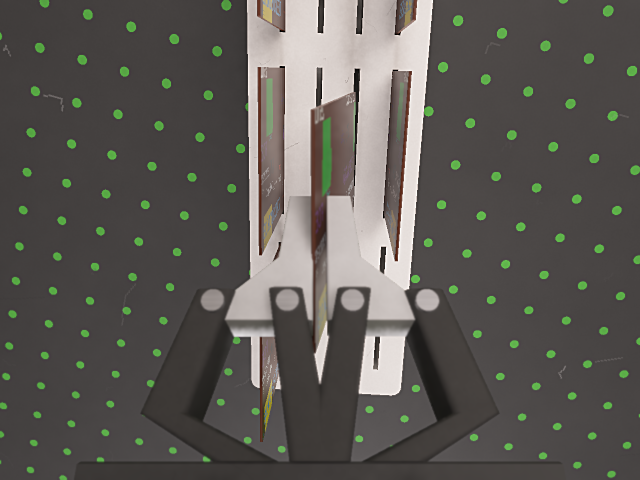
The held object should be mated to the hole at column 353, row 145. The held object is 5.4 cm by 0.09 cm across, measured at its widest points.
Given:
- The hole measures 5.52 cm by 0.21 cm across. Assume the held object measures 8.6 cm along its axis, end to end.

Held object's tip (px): (353, 169)
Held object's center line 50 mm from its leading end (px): (335, 201)
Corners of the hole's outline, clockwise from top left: (354, 69), (360, 69), (353, 216), (347, 216)
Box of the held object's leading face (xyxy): [350, 96, 355, 236]
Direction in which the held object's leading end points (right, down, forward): [0.16, -0.30, 0.94]
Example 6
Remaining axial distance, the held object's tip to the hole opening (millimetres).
Hard to tell from nearly end-on: roughly 6 to 27 mm. A side view would settle it.
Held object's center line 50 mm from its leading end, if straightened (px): (353, 200)
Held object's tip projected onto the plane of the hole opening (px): (352, 165)
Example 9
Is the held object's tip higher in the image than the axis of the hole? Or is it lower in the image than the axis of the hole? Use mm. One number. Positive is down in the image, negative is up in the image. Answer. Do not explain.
7.3
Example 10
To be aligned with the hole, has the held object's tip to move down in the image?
No
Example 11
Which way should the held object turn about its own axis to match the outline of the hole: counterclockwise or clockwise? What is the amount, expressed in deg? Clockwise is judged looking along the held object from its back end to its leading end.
Clockwise, 2°
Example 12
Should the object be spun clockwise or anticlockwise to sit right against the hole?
clockwise
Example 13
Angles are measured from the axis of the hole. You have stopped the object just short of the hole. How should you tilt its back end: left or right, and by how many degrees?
Right, 6°
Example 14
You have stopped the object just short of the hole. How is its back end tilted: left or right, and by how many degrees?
Left, 6°
